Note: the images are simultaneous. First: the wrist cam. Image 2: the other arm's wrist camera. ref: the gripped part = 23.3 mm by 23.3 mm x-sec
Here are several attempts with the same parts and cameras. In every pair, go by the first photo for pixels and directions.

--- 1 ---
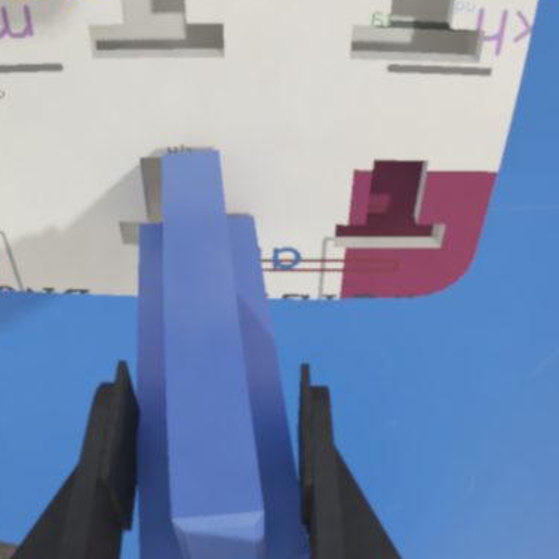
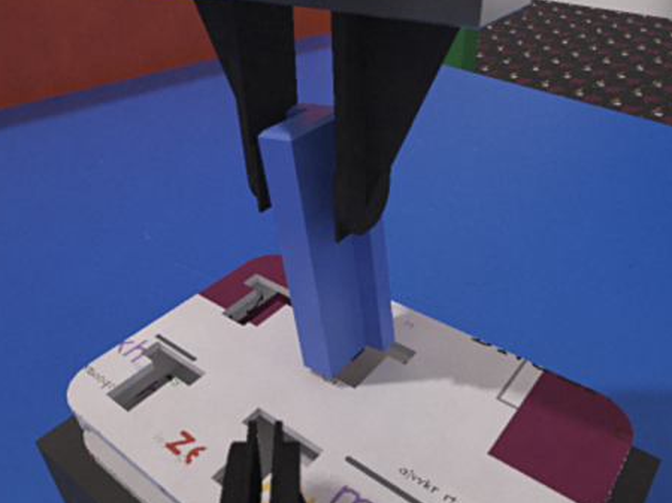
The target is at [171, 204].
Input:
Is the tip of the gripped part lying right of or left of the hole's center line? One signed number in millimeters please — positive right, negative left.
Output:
4.3
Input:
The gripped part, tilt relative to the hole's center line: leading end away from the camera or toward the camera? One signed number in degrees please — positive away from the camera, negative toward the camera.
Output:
2
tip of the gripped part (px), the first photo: [194, 196]

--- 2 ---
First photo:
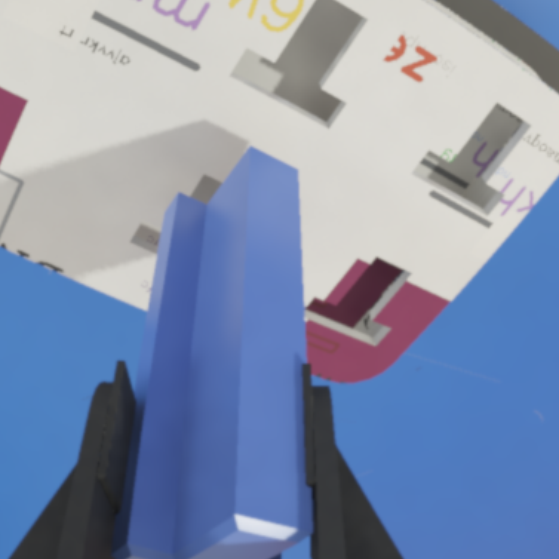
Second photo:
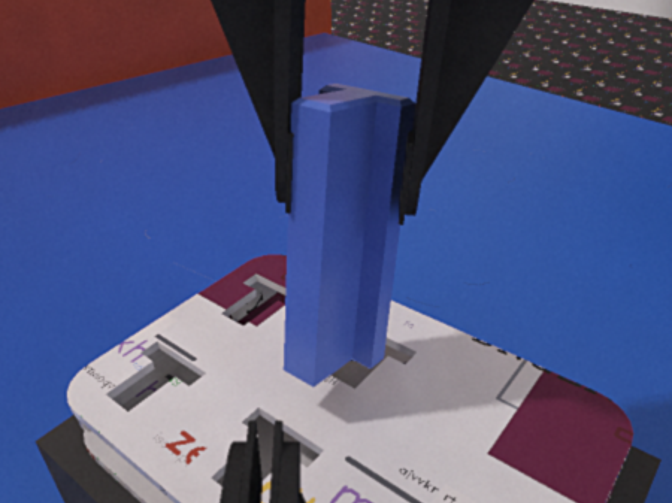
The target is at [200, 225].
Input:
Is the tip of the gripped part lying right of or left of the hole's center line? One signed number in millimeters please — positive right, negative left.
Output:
9.1
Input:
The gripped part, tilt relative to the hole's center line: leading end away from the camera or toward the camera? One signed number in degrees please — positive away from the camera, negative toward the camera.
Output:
-9
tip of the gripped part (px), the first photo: [243, 194]

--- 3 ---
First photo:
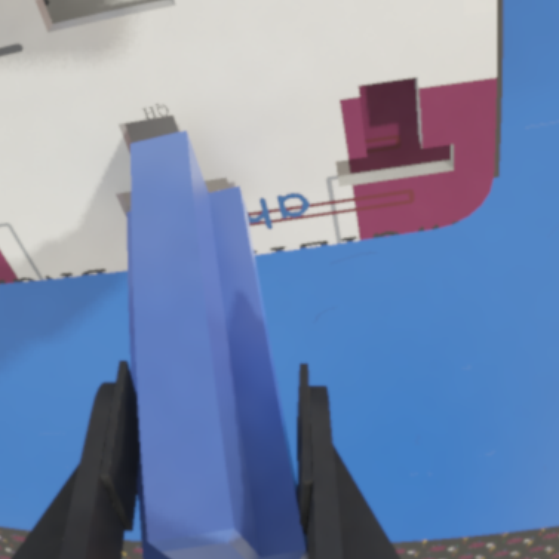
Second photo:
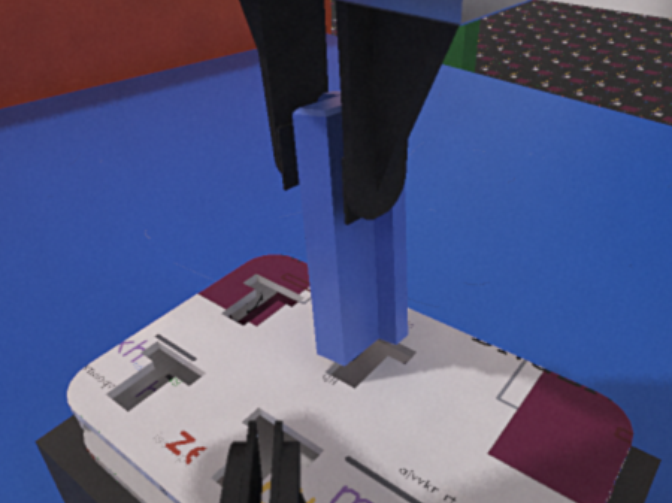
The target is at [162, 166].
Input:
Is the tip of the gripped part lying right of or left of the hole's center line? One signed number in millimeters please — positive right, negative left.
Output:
2.7
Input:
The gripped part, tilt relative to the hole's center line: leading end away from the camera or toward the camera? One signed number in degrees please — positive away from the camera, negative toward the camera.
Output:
-2
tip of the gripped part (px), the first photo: [175, 176]

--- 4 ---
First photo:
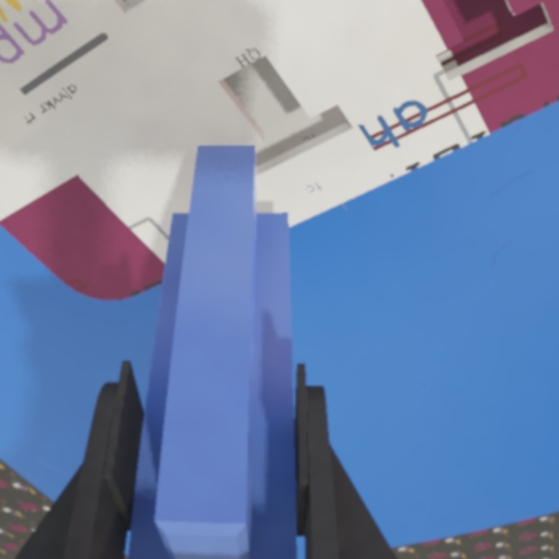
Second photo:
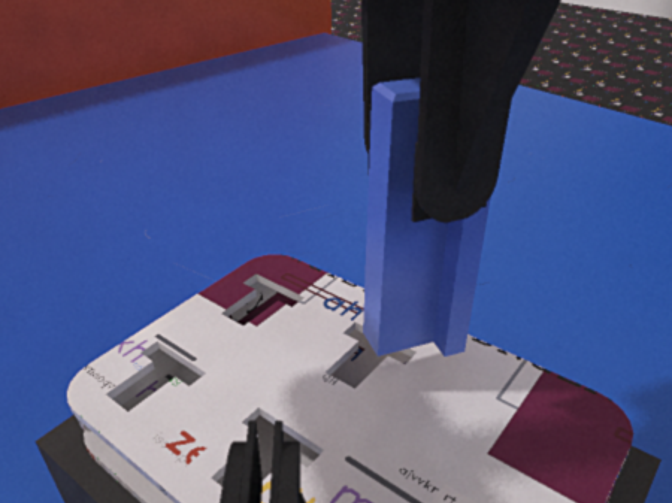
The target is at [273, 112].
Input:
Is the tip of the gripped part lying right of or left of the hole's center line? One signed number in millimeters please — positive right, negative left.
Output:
-8.2
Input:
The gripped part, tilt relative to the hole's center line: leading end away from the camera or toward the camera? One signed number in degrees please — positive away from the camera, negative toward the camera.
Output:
-2
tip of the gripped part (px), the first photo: [229, 188]
